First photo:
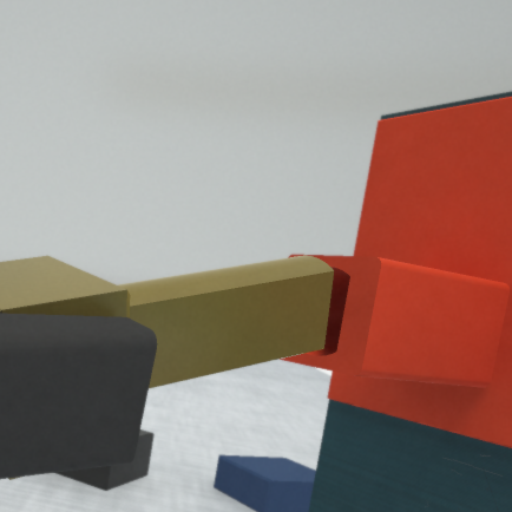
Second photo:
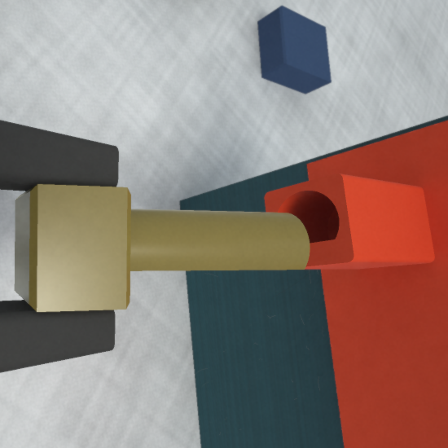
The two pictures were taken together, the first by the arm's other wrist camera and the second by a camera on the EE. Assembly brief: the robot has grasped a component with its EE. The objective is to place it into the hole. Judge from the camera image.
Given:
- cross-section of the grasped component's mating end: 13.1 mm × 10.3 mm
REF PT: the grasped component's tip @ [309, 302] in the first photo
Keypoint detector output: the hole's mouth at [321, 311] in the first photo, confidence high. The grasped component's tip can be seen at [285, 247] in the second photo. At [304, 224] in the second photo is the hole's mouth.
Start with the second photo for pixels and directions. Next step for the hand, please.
Swing the component's tail end 15 deg towards the camera, pivoting on its tip. Turn it 9 deg counterclockwise, as seen from its tail end. Shift the component 4.7 mm up in the image and 1.8 mm away from the camera. Then guide it straight in.
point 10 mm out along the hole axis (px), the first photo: [271, 304]
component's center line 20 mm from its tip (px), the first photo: [189, 325]
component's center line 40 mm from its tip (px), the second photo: [79, 246]
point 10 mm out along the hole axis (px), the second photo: [271, 221]
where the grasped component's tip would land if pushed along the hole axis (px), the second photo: [312, 248]
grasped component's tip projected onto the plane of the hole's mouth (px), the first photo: [351, 309]
